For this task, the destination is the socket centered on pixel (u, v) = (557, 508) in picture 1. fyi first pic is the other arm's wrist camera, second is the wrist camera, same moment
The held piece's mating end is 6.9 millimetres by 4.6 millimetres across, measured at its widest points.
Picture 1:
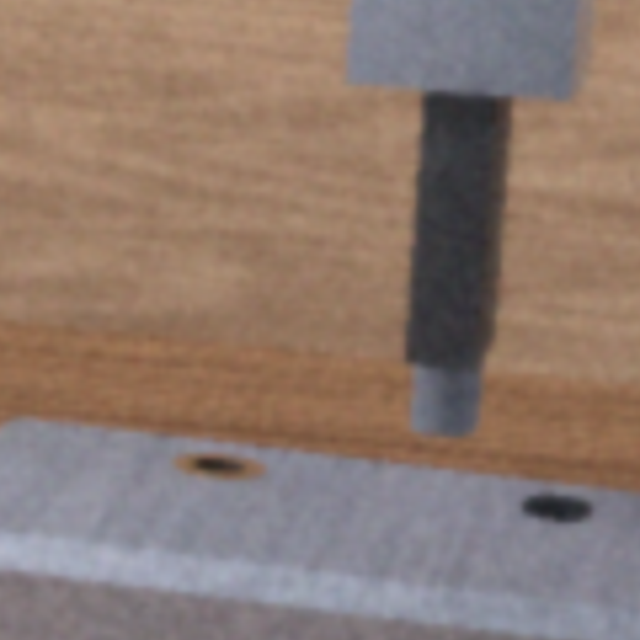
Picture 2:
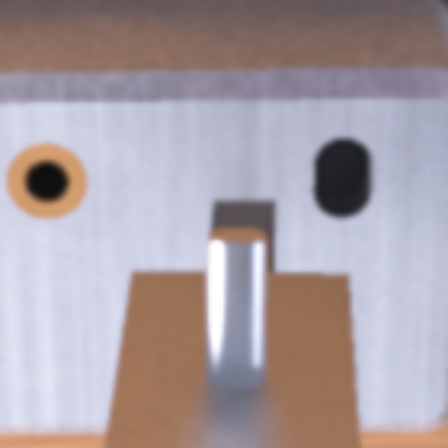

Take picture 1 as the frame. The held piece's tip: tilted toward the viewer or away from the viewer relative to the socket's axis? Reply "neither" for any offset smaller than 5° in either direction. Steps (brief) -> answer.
If it were straight, the held piece would be seen about 76° from end-on
It's seen about 79° from end-on
Its tail end leans 79 - 76 = 3° away from the viewer, so its tip points toward the viewer
Answer: neither
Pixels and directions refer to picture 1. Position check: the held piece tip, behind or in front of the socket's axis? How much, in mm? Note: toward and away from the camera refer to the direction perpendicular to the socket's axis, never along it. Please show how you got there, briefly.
Picture 1: tip at (444, 427), socket at (557, 508)
Picture 2: tip at (244, 255), socket at (342, 178)
Let g be the gap along the axis, d the offset away from picture 1's camera, and s the offset to the right in picture 1
s ≈ -8.5 mm
In picture 1 it looks 4.7 mm out along the axis: 0.97 g + 0.26 d = 4.7
In picture 2 it looks 4.8 mm out along the axis: 0.37 g - 0.92 d + 0.09 s = 4.8
Solving: g = 5.8 mm, d = -3.7 mm
Answer: In front, 3.7 mm
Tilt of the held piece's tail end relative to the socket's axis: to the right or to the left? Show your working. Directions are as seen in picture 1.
Tip at (444, 427)
20 mm back along its center line: (466, 140)
If it were straight, that would be at (473, 143)
The difference has a component of 8.1 px to the left
At about 14.67 px/mm, that's 8.1 / 14.67 = 0.6 mm
Its tail end leans asin(0.6 / 20) = 2° that way, so its tip points to the right
Answer: Left
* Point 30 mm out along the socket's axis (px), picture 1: (604, 88)
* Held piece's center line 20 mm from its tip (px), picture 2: (239, 354)
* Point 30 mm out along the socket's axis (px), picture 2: (367, 336)
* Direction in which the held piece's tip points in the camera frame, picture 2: [0.06, -0.41, 0.91]
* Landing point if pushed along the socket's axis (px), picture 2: (243, 227)
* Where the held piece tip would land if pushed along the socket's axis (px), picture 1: (436, 509)
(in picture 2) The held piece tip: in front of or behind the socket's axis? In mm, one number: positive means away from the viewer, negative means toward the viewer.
3.4
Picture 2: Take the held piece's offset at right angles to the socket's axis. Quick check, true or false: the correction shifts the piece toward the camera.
True
